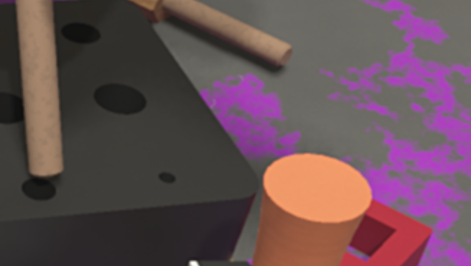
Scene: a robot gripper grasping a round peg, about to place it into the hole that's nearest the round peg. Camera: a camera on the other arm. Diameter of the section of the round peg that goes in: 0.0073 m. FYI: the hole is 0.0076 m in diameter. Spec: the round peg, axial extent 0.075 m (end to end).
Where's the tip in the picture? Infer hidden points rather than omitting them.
(46, 173)
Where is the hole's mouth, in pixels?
(38, 189)
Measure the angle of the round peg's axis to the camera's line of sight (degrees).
71
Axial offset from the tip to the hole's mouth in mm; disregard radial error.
3 mm
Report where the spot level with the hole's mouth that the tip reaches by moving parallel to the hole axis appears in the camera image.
(44, 183)
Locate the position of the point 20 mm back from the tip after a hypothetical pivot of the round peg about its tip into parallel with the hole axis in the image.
(61, 98)
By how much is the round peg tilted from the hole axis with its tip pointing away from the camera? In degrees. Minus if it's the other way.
-20
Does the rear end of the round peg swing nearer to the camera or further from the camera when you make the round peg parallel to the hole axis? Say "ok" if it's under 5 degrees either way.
nearer
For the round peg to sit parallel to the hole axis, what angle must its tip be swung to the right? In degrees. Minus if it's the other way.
-14
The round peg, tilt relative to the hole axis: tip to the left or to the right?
right
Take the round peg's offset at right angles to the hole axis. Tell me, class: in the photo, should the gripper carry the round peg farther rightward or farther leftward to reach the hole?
It should carry it farther leftward.
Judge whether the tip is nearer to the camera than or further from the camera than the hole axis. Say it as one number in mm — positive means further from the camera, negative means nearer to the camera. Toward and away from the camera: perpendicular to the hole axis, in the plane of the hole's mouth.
2
